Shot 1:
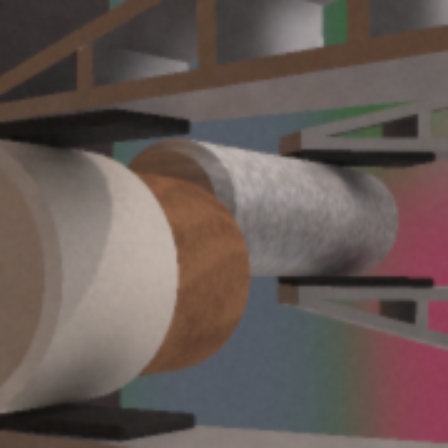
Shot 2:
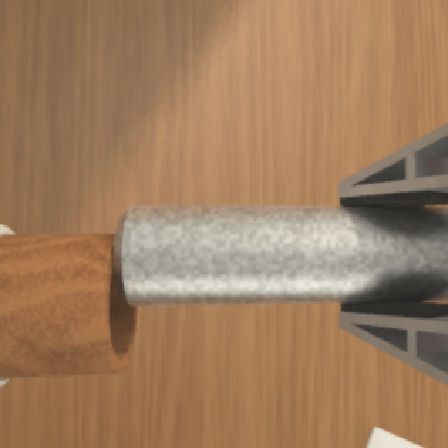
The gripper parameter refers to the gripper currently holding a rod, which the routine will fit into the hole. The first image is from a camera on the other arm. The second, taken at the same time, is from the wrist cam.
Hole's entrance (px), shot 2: (122, 303)
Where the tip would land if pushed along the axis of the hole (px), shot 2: (122, 255)
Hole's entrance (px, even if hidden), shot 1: (161, 273)
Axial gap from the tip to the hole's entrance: 0.2 mm
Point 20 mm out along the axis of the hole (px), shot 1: (244, 272)
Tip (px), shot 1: (166, 207)
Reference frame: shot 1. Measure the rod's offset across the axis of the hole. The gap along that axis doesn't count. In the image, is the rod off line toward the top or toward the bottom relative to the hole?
Toward the top
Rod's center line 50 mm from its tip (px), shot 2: (443, 254)
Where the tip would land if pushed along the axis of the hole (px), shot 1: (165, 207)
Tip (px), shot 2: (123, 255)
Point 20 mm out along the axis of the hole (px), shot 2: (255, 301)
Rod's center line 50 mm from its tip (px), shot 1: (343, 222)
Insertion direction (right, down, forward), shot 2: [-0.99, 0.00, -0.13]
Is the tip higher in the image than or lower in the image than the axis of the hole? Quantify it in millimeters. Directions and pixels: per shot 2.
Higher, 7.2 mm
